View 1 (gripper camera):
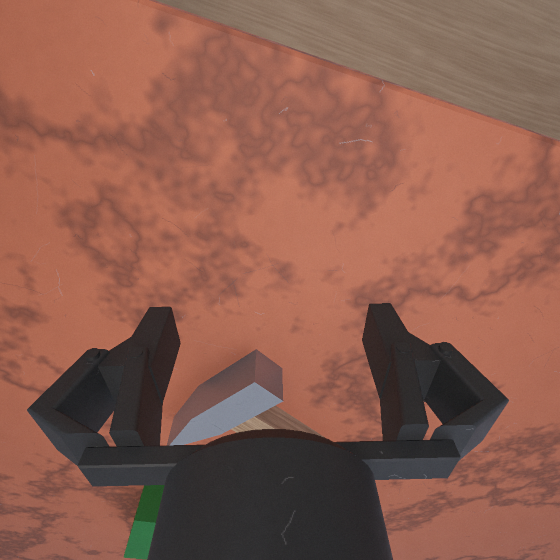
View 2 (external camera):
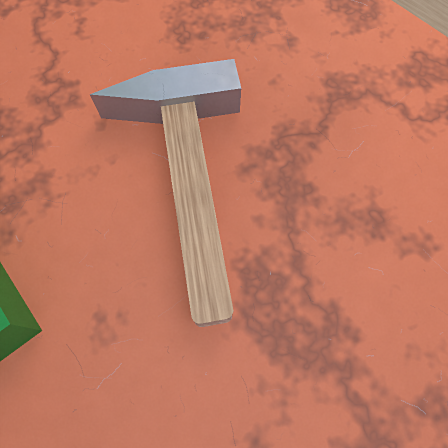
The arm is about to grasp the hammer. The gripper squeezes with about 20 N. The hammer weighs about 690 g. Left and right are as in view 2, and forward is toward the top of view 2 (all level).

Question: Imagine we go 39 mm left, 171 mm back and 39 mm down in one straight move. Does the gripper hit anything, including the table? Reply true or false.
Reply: false
